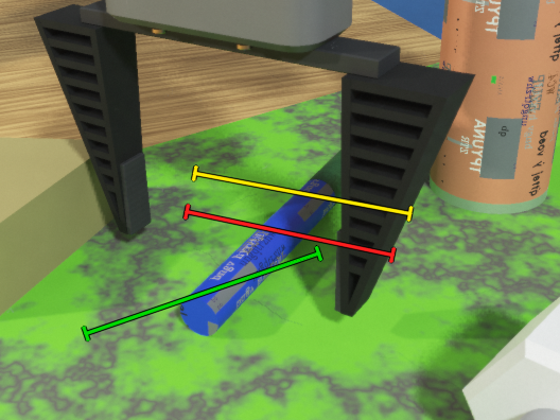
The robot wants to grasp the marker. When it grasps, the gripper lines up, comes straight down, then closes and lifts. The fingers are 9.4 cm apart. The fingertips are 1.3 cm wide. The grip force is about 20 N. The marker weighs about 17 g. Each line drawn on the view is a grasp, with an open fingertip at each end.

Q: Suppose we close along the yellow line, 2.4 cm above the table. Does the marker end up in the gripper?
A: No
